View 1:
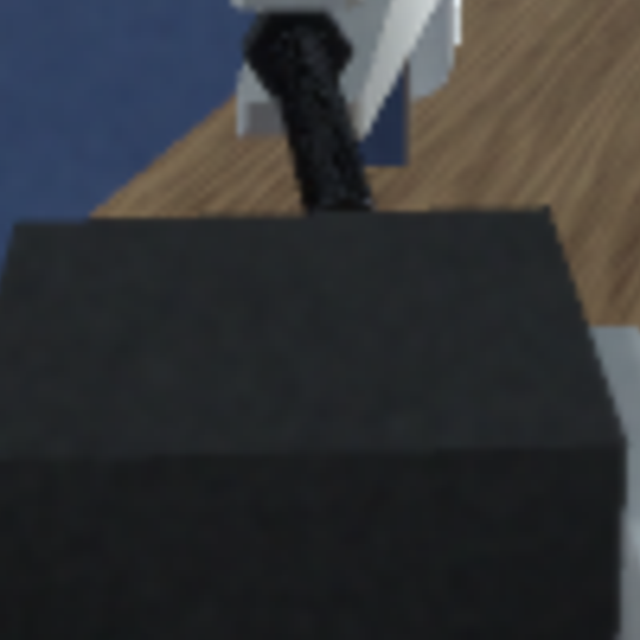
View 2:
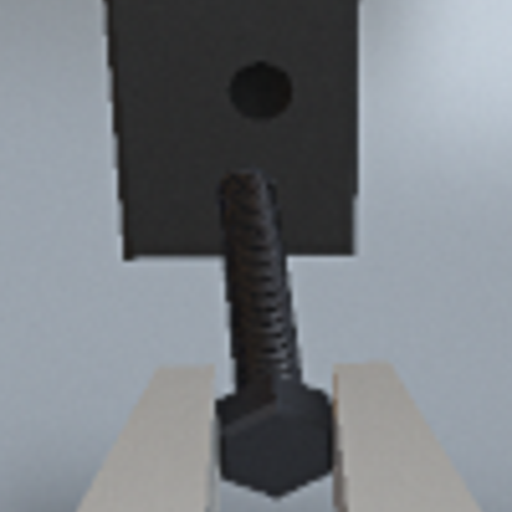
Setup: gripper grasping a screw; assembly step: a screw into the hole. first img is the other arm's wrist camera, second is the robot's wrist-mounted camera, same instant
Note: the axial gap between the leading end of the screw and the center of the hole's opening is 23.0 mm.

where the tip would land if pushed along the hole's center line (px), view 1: [358, 370]
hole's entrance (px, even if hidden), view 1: [355, 350]
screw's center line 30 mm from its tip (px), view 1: [304, 73]
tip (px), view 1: [344, 228]
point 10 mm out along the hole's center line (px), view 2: [261, 132]
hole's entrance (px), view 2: [260, 91]
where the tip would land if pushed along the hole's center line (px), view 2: [246, 90]
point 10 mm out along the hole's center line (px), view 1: [348, 284]
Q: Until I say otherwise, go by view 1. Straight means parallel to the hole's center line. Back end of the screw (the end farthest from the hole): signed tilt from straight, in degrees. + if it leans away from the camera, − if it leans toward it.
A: -4.2°
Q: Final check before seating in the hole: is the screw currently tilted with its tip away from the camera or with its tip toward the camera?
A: It is tilted with its tip 4.2° away from the camera.
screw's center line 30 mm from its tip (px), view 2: [269, 387]
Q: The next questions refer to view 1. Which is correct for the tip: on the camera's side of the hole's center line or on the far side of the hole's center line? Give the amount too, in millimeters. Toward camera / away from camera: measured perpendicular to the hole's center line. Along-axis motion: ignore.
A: far side, 2 mm
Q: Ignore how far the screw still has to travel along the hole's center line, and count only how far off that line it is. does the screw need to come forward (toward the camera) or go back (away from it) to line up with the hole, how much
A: forward, 2 mm
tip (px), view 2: [246, 189]
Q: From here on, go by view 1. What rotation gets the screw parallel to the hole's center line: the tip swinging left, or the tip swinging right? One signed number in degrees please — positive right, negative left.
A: -4.4
